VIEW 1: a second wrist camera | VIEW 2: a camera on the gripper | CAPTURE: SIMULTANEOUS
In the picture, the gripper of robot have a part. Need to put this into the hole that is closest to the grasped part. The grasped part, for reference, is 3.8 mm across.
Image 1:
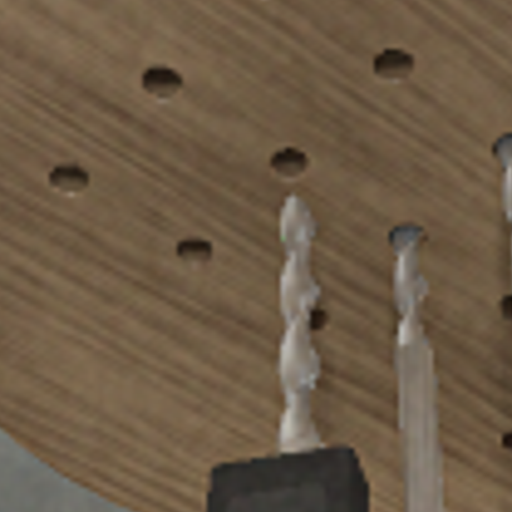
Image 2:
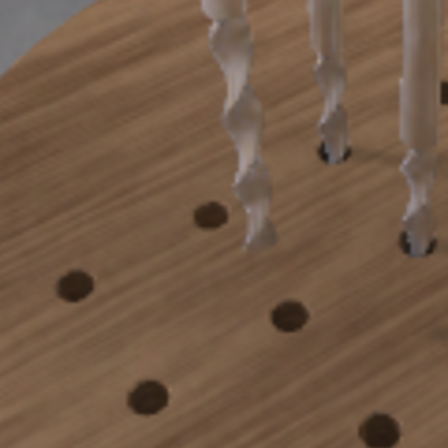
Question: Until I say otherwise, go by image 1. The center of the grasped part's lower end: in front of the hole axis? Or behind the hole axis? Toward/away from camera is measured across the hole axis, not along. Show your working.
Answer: Image 1: leading end at (299, 207), hole at (289, 164)
Image 2: leading end at (260, 244), hole at (290, 315)
Let g be the gap along the axis, d the offset away from image 1's camera, and s the offset to the right in image 1
s ≈ 1.1 mm
In image 1 it looks 4.4 mm out along the axis: 0.64 g + 0.77 d = 4.4
In image 2 it looks 7.6 mm out along the axis: 0.56 g - 0.35 d + 0.75 s = 7.6
Solving: g = 10.3 mm, d = -2.9 mm
So: In front
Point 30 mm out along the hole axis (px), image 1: (284, 368)
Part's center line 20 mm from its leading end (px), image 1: (299, 348)
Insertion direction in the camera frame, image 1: [0.00, -0.63, 0.78]
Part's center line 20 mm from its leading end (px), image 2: (240, 109)
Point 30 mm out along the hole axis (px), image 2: (268, 130)
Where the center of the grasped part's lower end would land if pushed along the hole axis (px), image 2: (268, 300)
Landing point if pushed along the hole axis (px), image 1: (300, 144)
